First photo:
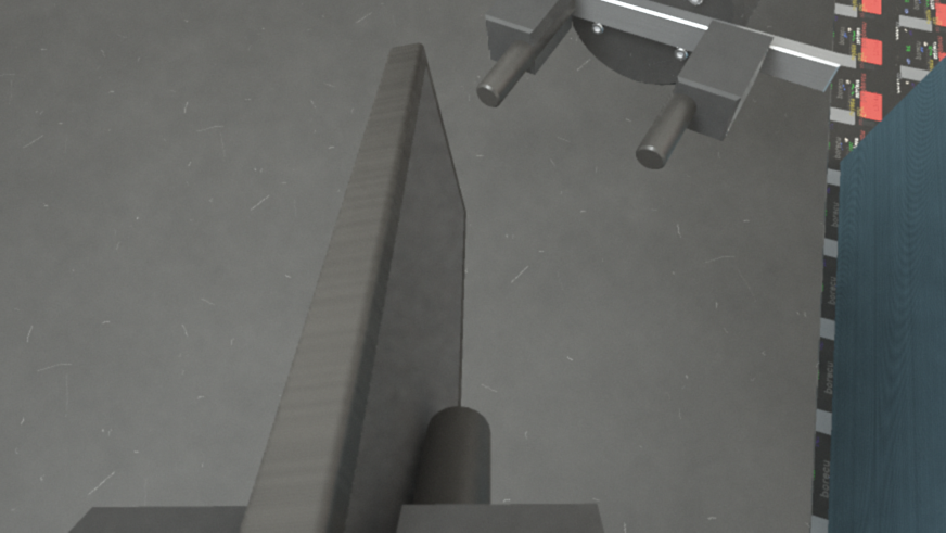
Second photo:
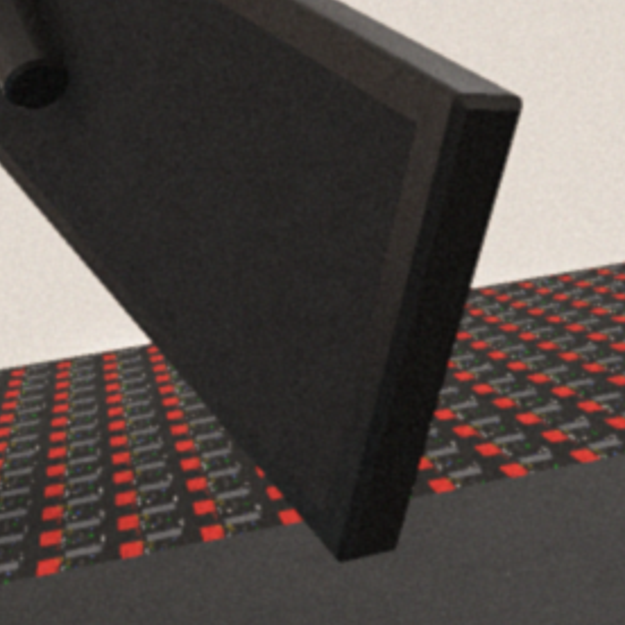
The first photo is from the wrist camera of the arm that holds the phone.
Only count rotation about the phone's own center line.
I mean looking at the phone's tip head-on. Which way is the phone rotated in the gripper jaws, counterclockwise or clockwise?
Clockwise

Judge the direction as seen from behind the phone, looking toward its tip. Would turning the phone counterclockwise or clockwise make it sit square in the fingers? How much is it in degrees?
Clockwise, 8.8 deg

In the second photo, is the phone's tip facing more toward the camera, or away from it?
Toward
